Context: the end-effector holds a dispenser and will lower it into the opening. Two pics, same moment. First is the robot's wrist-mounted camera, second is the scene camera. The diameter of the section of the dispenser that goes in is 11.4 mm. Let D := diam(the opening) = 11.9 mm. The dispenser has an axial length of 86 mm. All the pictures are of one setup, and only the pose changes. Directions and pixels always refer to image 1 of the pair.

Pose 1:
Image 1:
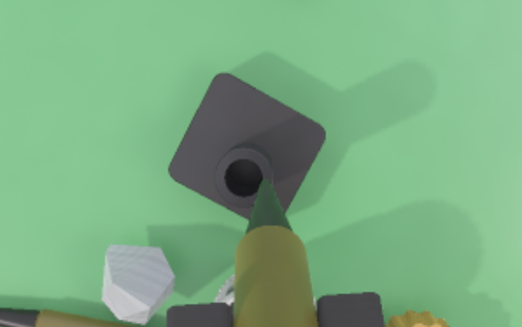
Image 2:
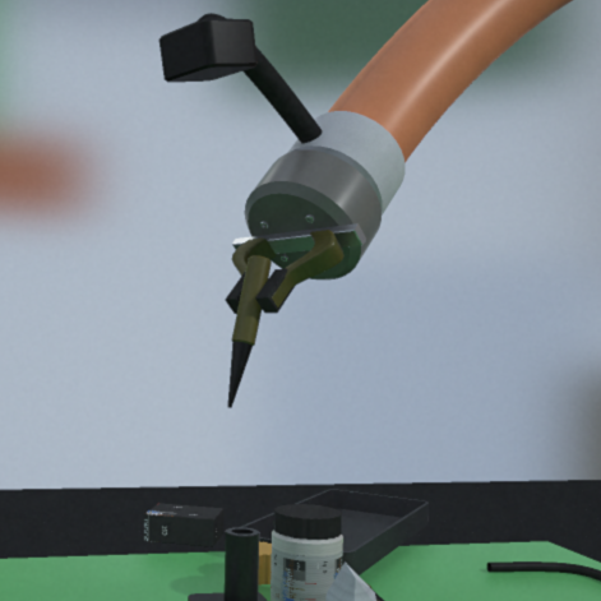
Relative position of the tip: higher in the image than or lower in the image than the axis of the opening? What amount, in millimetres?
Higher, 5 mm
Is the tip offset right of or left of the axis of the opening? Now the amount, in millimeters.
Right, 7 mm
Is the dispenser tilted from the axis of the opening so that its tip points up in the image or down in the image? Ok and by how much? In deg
Up, 16°
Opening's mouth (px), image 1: (243, 178)
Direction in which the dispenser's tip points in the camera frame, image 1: [-0.06, -0.49, 0.87]

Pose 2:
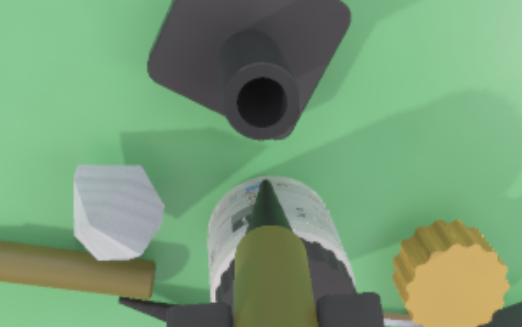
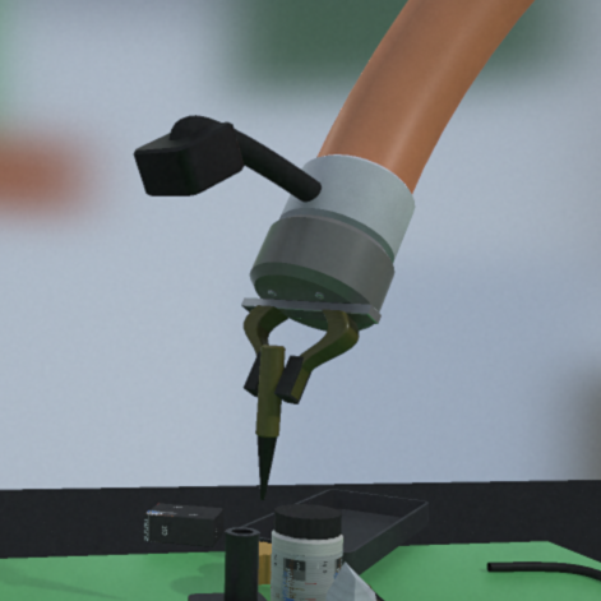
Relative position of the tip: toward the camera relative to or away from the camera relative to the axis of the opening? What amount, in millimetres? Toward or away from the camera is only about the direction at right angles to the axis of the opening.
Away, 14 mm
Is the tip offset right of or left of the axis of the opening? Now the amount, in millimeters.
Left, 4 mm
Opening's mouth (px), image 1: (262, 102)
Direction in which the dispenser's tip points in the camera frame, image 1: [-0.06, -0.49, 0.87]

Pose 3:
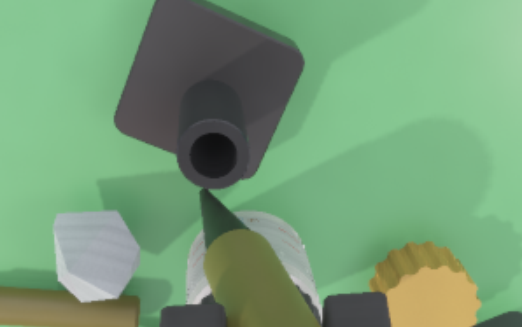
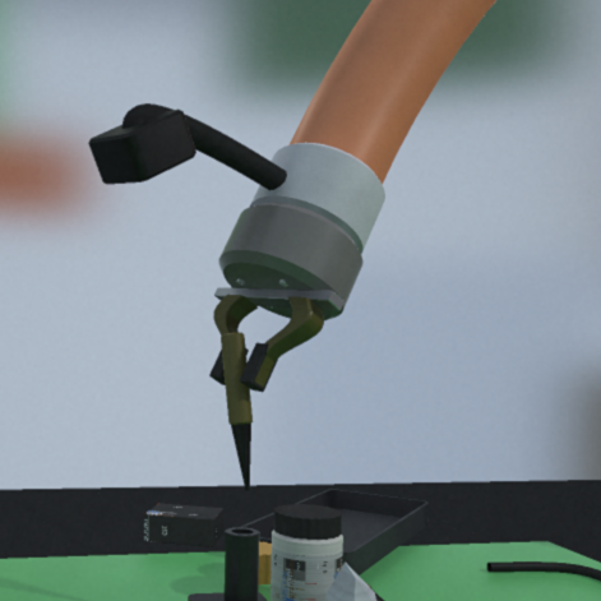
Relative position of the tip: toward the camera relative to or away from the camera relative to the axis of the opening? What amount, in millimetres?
Away, 1 mm
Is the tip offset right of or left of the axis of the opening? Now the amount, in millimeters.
Left, 3 mm
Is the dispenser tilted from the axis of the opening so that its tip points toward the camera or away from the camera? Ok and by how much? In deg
Away, 1°
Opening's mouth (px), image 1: (213, 155)
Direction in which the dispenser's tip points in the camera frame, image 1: [-0.28, -0.45, 0.85]

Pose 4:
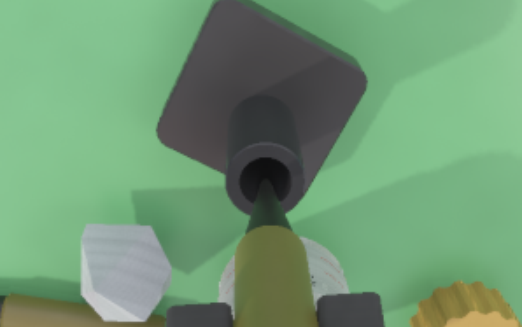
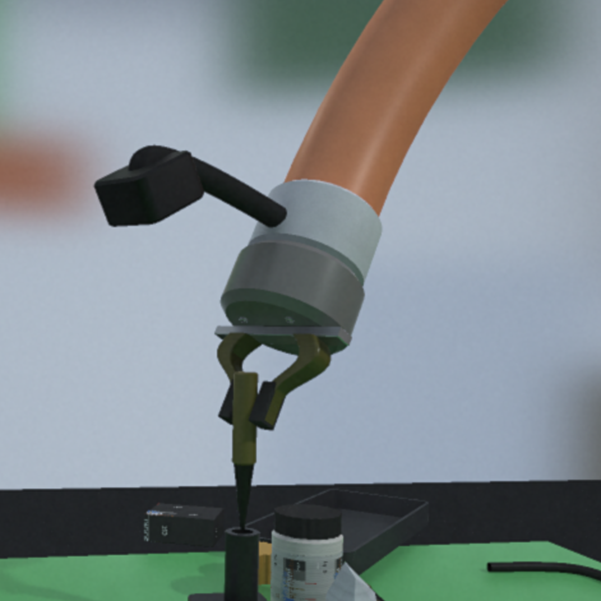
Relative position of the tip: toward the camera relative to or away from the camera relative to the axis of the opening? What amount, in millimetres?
0 mm
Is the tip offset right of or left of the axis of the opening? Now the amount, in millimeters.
0 mm
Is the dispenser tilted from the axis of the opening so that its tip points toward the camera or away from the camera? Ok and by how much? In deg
0°
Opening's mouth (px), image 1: (265, 182)
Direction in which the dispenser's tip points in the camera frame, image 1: [-0.06, -0.49, 0.87]

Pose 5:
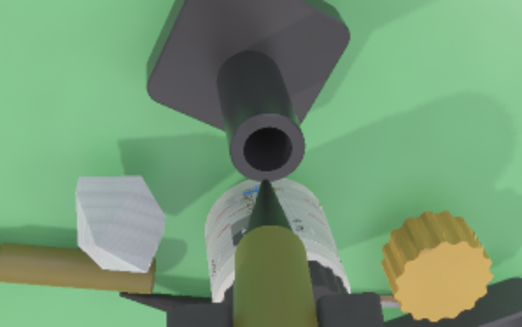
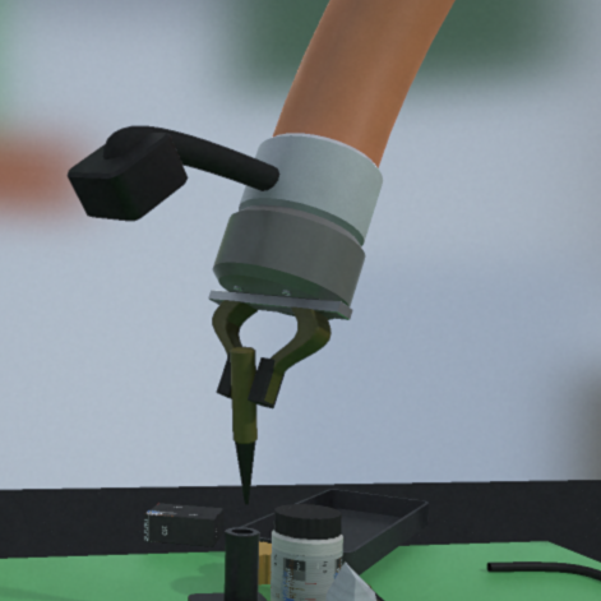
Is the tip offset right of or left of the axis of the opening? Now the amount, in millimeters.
Left, 3 mm
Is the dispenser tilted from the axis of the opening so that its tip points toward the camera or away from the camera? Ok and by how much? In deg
Away, 10°
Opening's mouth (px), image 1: (267, 149)
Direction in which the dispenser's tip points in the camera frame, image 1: [-0.06, -0.49, 0.87]

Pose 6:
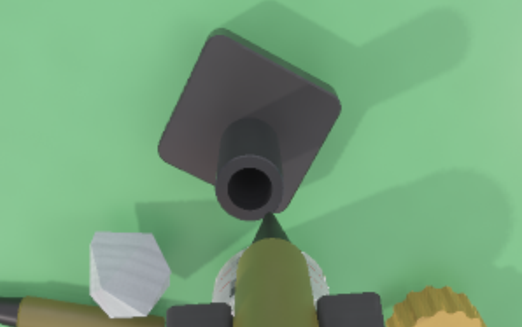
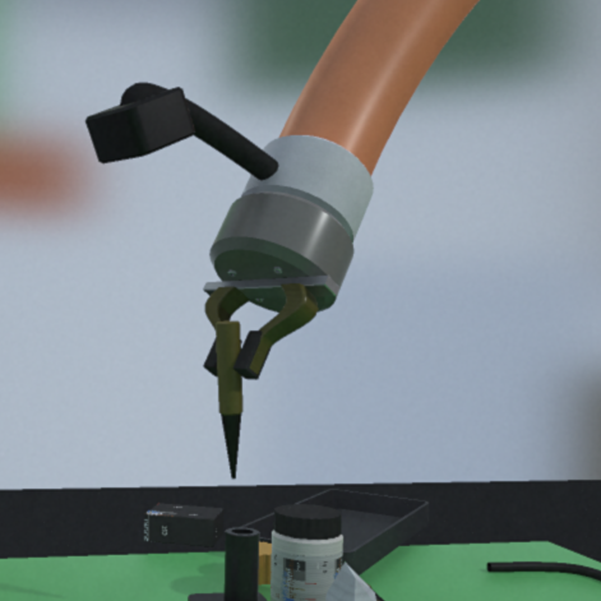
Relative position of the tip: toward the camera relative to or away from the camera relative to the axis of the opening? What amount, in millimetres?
Toward, 3 mm
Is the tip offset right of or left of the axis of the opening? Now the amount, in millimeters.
Right, 5 mm
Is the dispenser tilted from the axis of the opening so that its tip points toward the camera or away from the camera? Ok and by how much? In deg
Away, 5°
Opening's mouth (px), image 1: (249, 189)
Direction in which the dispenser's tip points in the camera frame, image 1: [-0.05, -0.36, 0.93]
